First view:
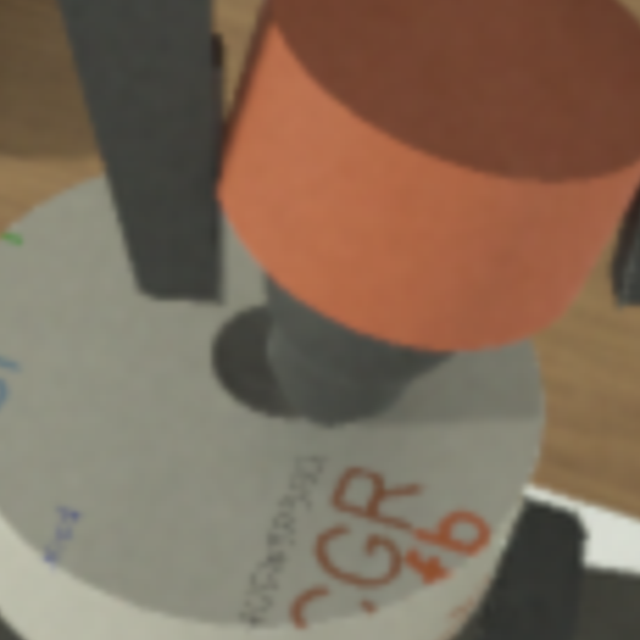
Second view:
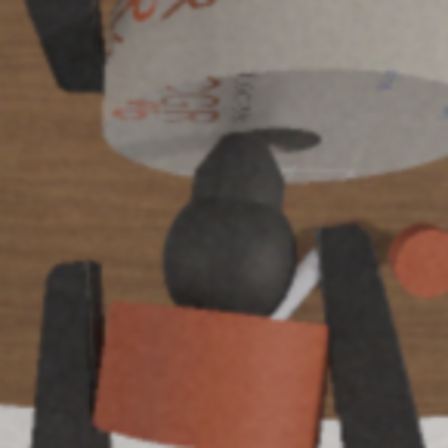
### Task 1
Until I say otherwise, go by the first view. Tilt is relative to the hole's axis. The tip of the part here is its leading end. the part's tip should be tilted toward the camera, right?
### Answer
no
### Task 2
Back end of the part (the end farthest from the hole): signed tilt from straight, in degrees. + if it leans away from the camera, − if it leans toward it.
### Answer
1.7°
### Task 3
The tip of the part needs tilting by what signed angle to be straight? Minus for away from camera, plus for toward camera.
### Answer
-1.7°
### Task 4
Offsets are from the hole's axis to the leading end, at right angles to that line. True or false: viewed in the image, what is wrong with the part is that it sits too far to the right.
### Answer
True
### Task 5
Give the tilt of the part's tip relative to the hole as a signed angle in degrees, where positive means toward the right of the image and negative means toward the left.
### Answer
-7.7°
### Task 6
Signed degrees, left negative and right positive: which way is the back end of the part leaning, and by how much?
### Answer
+7.7°
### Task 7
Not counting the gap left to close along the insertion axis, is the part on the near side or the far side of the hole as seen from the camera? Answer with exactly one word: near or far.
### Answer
near
